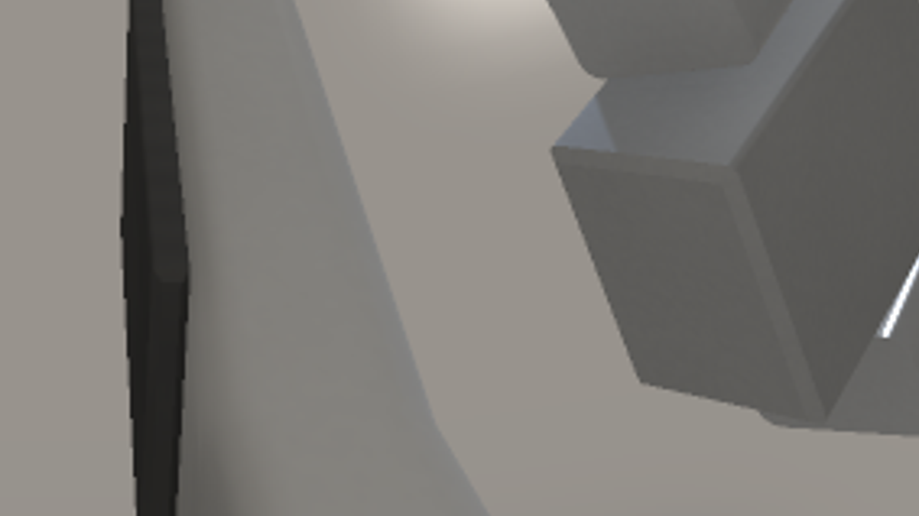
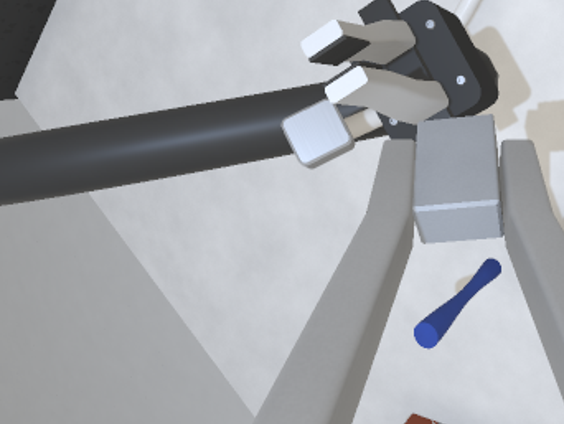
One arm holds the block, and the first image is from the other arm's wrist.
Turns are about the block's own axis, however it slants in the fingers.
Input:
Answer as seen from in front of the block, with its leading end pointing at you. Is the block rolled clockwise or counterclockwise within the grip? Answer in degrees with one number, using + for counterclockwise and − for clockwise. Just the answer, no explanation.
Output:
-8
